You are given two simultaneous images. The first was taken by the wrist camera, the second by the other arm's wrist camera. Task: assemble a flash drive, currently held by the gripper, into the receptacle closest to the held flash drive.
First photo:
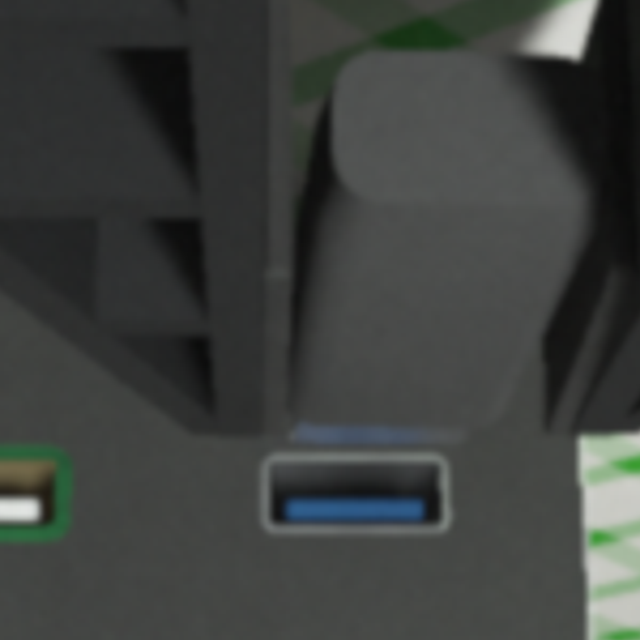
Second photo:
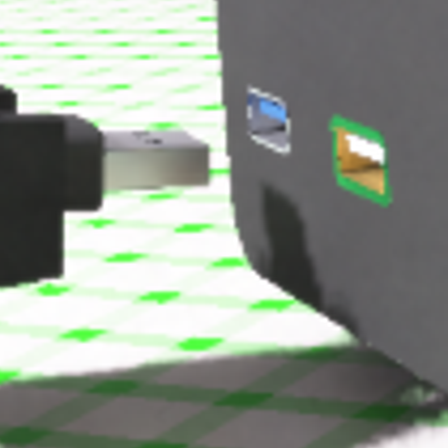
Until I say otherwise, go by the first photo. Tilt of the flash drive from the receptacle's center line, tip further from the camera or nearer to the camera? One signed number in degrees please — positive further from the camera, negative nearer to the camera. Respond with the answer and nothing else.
5
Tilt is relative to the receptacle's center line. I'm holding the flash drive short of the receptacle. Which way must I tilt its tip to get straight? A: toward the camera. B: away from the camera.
A
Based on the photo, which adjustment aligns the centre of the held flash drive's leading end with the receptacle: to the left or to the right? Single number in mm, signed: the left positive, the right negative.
0.9
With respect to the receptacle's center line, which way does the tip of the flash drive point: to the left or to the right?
left
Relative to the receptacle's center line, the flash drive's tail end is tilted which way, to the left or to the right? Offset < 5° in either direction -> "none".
none
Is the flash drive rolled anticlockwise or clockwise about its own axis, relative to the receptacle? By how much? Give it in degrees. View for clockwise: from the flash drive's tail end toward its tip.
0°
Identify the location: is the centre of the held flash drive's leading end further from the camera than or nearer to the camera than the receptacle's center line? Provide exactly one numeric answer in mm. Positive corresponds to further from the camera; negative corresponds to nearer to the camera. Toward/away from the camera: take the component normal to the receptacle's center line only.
3.2
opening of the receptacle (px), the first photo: (355,493)
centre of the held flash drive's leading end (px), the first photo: (377,413)
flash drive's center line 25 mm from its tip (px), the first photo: (413,302)
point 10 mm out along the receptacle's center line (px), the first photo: (360,444)
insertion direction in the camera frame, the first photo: [0.00, 0.39, 0.92]
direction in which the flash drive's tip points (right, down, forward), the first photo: [-0.05, 0.29, 0.95]
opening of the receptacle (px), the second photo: (267,120)
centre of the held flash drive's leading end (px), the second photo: (197,157)
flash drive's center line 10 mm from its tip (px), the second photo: (108,161)
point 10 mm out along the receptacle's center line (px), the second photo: (182,133)
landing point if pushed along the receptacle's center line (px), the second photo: (266,146)
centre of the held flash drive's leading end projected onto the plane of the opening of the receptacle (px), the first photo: (372,453)
